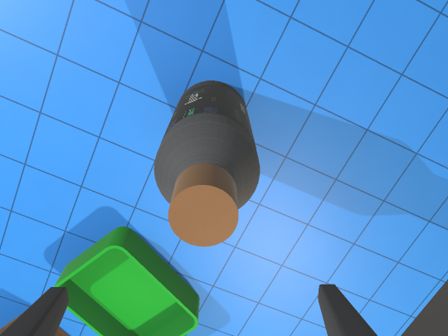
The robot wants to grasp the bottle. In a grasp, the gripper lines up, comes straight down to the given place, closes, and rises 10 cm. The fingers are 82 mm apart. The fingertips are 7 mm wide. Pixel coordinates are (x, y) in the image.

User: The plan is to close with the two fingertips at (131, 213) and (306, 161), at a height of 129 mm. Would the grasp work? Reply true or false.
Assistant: true
